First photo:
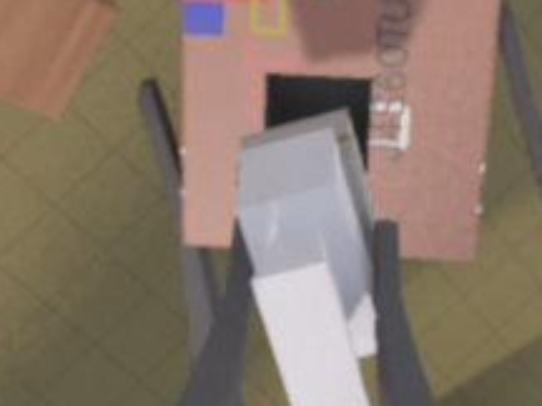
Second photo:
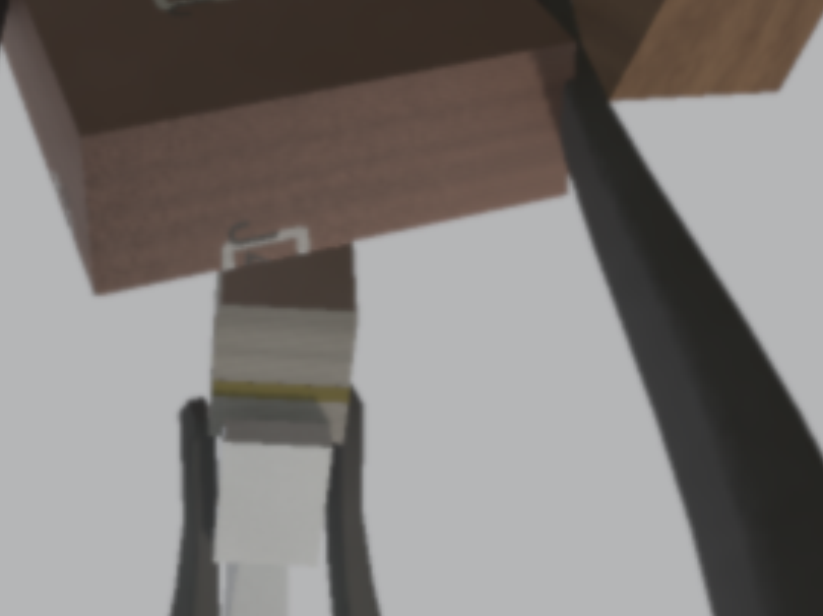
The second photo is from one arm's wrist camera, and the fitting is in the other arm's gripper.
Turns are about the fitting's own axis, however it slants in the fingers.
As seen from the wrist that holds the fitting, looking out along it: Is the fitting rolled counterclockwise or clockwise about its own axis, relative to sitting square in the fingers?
Counterclockwise
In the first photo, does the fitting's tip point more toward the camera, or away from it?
Away
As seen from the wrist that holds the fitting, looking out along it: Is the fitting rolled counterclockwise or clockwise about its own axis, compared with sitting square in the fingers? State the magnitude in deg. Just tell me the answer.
18° counterclockwise
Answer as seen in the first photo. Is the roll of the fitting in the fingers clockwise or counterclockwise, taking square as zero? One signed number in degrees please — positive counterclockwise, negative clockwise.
18
